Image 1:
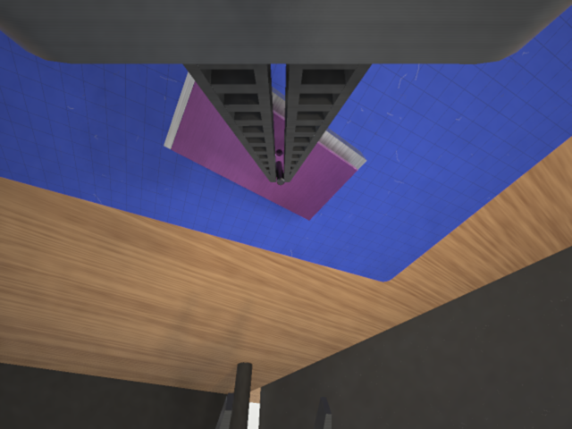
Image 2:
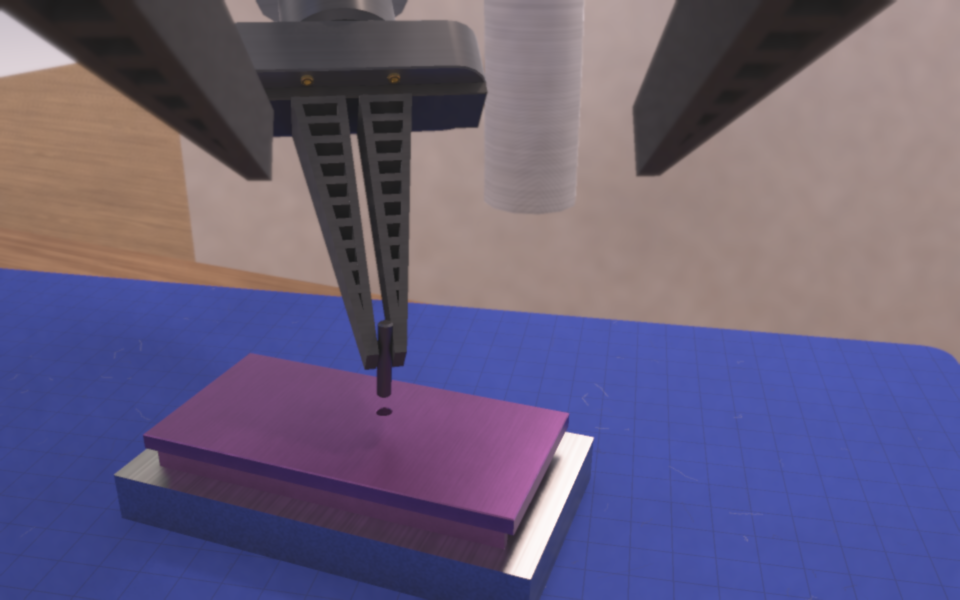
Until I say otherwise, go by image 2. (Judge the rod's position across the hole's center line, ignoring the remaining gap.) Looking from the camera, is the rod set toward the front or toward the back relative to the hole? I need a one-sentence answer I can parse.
It is set toward the front.
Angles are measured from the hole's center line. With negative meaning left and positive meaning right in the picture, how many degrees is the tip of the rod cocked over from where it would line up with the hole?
-3°
